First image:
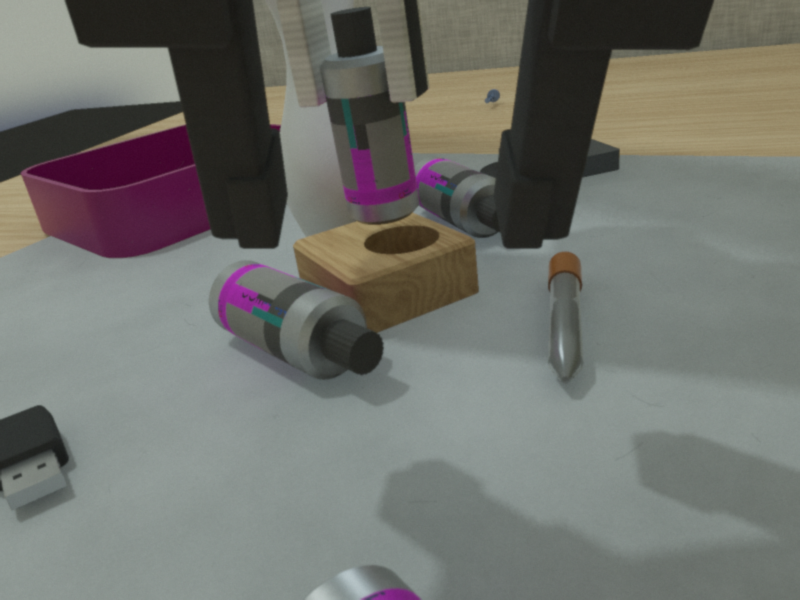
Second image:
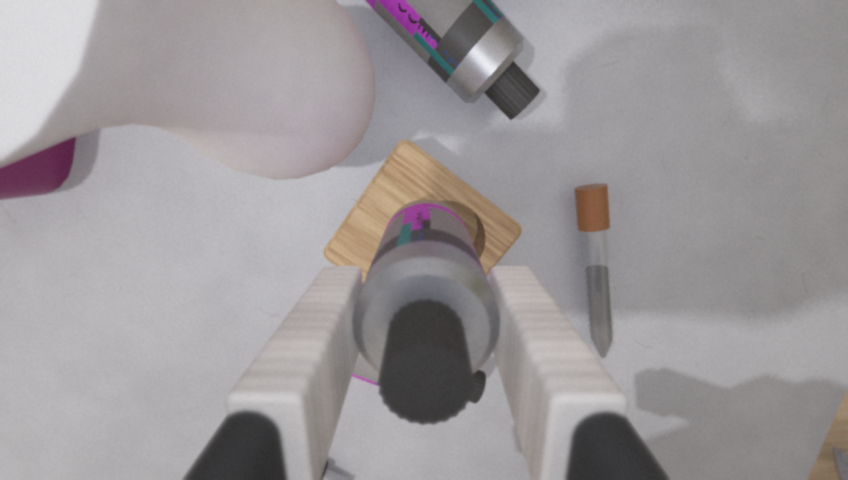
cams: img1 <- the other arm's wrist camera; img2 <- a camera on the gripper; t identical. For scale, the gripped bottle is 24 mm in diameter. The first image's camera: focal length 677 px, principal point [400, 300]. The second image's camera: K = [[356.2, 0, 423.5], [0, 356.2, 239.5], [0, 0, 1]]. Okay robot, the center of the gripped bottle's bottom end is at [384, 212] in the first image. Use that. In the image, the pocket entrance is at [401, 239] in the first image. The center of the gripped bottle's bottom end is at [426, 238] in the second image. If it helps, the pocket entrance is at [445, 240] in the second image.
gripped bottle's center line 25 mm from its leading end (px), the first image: [372, 140]
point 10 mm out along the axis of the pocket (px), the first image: [397, 210]
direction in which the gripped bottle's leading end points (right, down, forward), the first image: [0.15, 0.87, 0.48]
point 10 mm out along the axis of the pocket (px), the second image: [447, 248]
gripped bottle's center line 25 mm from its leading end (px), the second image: [426, 269]
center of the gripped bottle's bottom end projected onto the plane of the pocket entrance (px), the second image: [425, 232]
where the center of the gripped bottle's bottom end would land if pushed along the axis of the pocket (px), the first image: [387, 235]
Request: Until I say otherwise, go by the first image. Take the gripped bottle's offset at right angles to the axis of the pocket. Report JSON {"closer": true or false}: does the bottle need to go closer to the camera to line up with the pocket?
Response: {"closer": true}
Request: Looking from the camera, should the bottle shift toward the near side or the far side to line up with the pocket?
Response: Near side
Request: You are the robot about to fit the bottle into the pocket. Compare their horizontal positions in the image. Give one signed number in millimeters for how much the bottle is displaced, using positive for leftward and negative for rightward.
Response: +4 mm
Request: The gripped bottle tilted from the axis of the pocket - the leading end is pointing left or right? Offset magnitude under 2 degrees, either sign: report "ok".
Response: ok
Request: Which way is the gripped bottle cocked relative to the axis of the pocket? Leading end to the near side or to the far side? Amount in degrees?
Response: 2.6 degrees to the far side
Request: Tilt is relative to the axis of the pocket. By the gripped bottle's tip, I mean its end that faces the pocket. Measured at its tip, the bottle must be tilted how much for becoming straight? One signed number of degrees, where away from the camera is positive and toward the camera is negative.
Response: -2.6°
